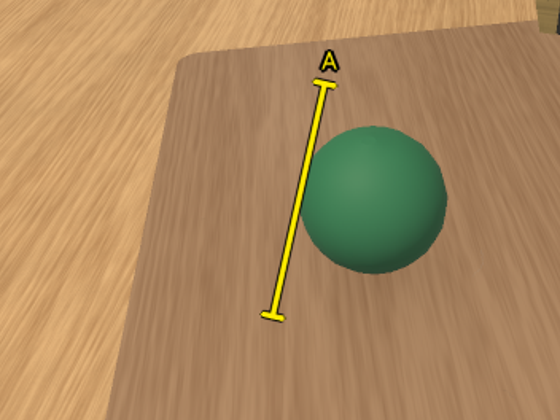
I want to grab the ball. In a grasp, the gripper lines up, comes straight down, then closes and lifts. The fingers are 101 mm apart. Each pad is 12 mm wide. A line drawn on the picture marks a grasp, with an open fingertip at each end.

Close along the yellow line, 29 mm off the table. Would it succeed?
No
